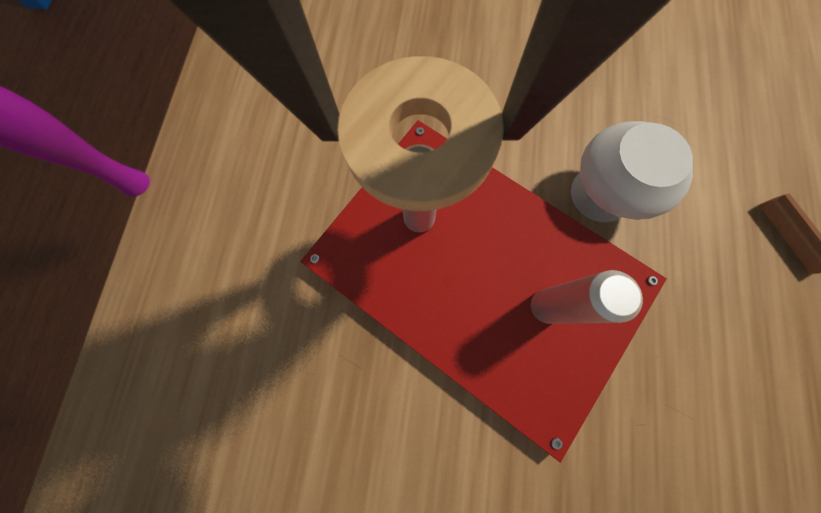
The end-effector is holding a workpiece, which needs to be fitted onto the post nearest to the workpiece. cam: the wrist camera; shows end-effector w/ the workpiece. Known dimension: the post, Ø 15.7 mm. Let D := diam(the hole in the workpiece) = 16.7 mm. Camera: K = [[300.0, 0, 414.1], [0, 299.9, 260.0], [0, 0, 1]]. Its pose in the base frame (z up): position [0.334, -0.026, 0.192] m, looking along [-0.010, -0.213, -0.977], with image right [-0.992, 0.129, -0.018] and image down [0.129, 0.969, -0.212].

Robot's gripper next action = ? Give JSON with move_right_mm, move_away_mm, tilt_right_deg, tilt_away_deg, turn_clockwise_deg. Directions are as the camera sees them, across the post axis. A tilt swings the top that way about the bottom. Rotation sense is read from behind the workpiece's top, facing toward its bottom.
{"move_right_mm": -0.3, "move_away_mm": -0.1, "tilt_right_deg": 0, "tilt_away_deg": 0, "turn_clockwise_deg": 0}
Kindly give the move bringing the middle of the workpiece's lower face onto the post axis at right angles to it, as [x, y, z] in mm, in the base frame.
[0.4, 0.1, 0.0]
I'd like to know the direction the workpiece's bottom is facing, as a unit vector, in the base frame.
[0.00, 0.00, -1.00]
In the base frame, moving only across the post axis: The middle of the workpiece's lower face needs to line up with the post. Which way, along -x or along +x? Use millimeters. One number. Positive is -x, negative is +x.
-0.4
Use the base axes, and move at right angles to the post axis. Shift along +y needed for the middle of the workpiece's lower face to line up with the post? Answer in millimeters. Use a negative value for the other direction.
0.1
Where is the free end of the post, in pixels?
x=419, y=162
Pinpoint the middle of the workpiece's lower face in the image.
x=420, y=139
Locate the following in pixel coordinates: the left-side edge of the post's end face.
x=401, y=162
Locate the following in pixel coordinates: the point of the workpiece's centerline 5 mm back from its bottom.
x=420, y=128
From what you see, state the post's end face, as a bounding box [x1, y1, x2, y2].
[401, 146, 436, 178]
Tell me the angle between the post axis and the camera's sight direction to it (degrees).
30
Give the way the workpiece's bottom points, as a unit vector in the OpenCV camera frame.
[0.02, 0.21, 0.98]
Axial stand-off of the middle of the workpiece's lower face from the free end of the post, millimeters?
12.1 mm
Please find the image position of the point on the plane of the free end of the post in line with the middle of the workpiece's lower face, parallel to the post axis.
x=420, y=161
